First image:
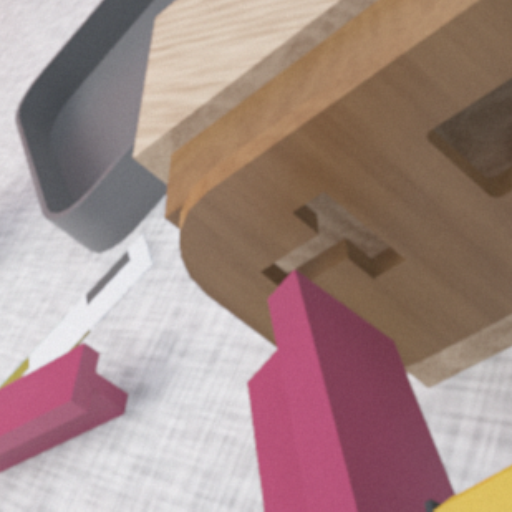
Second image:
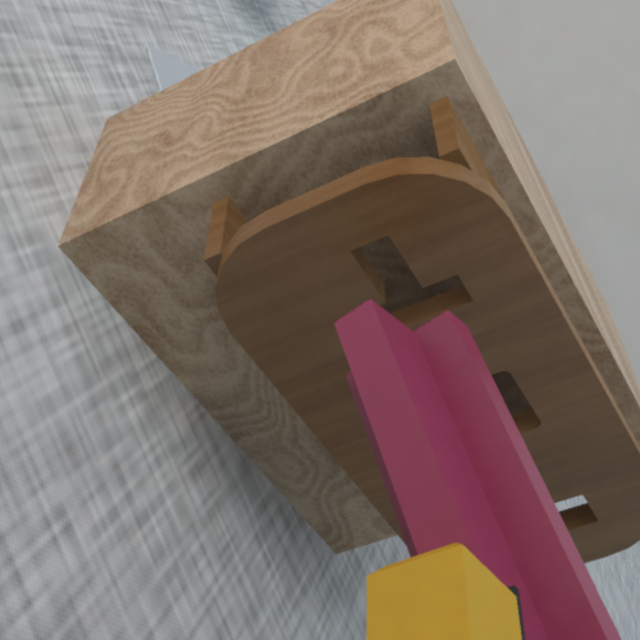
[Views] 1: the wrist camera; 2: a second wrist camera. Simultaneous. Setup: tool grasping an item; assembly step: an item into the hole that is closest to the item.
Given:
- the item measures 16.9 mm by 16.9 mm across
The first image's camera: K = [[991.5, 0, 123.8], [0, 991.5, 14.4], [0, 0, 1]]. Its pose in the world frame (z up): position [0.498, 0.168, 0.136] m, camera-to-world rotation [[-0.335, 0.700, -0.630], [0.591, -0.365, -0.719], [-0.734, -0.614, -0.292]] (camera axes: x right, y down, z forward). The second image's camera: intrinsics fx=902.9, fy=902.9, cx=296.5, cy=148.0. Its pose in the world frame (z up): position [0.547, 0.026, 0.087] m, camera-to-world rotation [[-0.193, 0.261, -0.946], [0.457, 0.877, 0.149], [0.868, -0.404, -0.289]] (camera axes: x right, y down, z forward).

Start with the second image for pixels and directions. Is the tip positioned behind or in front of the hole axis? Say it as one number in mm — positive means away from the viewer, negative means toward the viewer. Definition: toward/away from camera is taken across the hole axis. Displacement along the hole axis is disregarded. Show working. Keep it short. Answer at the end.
The second image: tip at (384, 332), hole at (395, 283)
The first image: tip at (302, 347), hole at (318, 255)
Let g be the gap along the axis, d the offset away from the second image's camera, and s the offset to the right in the second image
s ≈ -2.2 mm
In the second image it looks 6.2 mm out along the axis: 0.67 g + 0.75 d + 0.01 s = 6.2
In the first image it looks 11.9 mm out along the axis: 0.72 g - 0.19 d - 0.67 s = 11.9
Solving: g = 13.5 mm, d = -3.8 mm
Answer: -3.8
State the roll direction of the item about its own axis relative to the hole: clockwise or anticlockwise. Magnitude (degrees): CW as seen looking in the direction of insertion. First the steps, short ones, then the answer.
Across its tip, its midline runs from (336, 362) to (433, 300)
Matched to the hole, that would run from (333, 359) to (436, 303)
So it's rolled about 7° anticlockwise
Answer: Anticlockwise, 7°
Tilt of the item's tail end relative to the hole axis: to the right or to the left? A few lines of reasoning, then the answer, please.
Tip at (384, 332)
20 mm back along its center line: (440, 469)
If it were straight, that would be at (394, 457)
The difference has a component of 45.4 px to the right
At about 8.72 px/mm, that's 45.4 / 8.72 = 5.2 mm
Its tail end leans asin(5.2 / 20) = 15° that way, so its tip points to the left
Answer: Right
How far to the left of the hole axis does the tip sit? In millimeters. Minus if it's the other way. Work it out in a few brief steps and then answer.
Tip at (384, 332), hole at (395, 283)
Gap along the axis ≈ 13.5 mm
Pushed straight in, it lands at (379, 265)
Its miss has a component of 15.2 px to the left
Scale that way ≈ 6.88 px/mm
Offset = 15.2 / 6.88 = 2.2 mm
Answer: +2.2
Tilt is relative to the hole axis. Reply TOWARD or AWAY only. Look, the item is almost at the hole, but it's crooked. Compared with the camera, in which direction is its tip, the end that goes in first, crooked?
TOWARD
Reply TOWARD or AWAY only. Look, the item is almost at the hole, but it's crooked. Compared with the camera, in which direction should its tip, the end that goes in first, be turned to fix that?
AWAY
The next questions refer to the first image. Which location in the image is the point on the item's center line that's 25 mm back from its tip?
(333, 477)
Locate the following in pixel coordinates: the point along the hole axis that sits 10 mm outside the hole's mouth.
(322, 310)
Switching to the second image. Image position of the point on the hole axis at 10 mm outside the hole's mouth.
(400, 331)
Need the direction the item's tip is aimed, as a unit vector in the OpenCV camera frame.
[-0.26, -0.65, 0.71]
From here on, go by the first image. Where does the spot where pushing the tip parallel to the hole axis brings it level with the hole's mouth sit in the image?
(299, 271)
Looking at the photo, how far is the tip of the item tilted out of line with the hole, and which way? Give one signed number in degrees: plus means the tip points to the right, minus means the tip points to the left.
-6°
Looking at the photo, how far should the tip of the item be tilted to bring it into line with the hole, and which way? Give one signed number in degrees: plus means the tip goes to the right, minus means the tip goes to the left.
6°
